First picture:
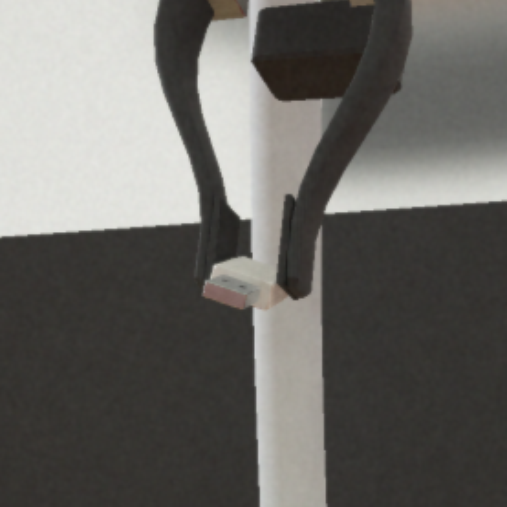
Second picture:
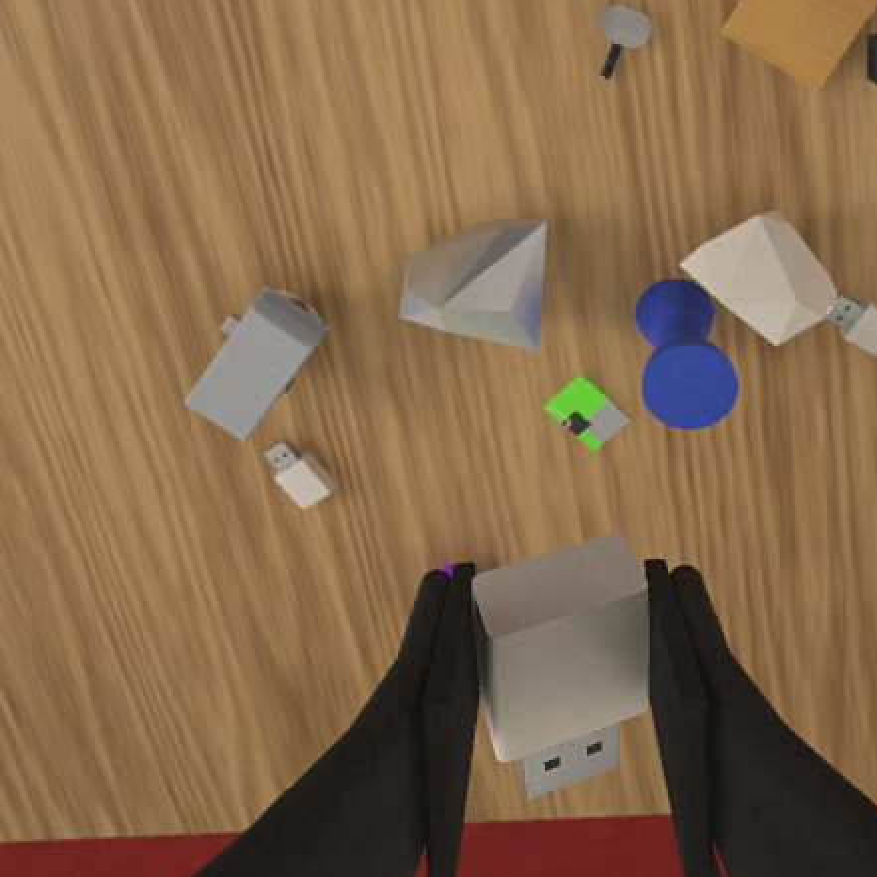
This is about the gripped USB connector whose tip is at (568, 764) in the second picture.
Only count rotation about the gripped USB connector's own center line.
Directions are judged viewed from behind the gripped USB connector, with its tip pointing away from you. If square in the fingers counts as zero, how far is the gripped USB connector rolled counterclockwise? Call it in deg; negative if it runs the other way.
18
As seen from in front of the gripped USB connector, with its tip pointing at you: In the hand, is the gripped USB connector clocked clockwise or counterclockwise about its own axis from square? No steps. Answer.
Clockwise
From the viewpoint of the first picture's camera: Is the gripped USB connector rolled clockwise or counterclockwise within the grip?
Clockwise
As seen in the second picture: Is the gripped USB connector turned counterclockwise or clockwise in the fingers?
Counterclockwise
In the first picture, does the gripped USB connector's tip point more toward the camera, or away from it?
Toward
